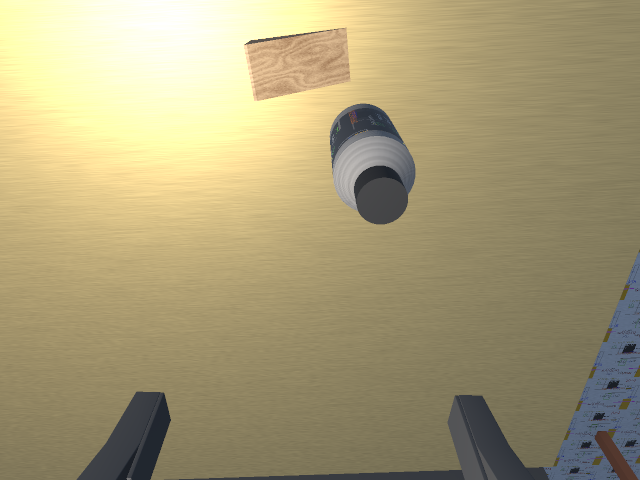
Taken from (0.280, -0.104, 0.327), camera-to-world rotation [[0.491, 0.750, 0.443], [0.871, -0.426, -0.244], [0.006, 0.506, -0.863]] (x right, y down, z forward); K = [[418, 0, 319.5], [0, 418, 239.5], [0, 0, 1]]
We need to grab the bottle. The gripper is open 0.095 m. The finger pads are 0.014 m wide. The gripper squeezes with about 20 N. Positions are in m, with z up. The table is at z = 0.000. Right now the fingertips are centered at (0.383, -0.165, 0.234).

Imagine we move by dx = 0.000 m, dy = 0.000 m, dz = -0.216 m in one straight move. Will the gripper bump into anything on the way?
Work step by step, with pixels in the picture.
Path of the gripper's tip: (310, 407) to (314, 172)
Height above the table: 0.234 m to 0.018 m
After 0.142 m, a finger hits the bottle at (390, 207).
Answer: Yes

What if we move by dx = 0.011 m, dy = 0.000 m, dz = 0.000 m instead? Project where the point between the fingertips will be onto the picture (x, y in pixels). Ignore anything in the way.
(325, 425)

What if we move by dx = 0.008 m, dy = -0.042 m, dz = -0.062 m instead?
(247, 338)

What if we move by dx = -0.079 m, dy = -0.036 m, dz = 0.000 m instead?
(52, 285)

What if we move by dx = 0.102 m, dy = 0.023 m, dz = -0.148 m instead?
(409, 305)
